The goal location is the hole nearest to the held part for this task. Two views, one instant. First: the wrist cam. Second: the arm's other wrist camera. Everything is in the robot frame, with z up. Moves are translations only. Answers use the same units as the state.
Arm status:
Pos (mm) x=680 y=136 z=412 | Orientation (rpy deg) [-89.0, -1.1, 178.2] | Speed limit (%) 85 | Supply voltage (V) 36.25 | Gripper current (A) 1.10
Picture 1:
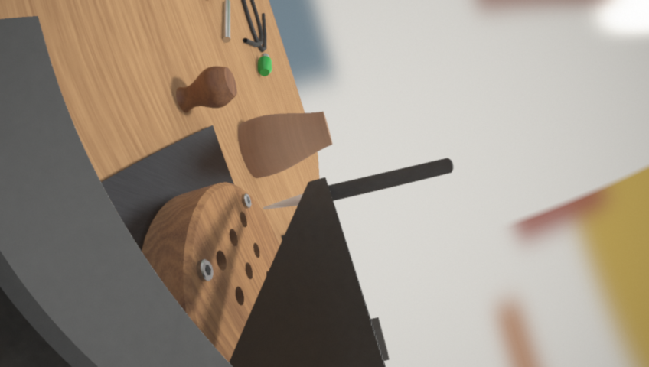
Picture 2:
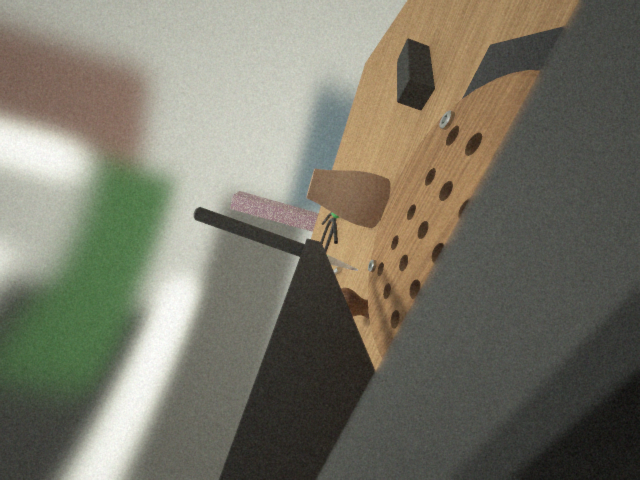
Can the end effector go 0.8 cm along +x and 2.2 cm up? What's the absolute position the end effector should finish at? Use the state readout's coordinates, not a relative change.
x=688 y=136 z=434
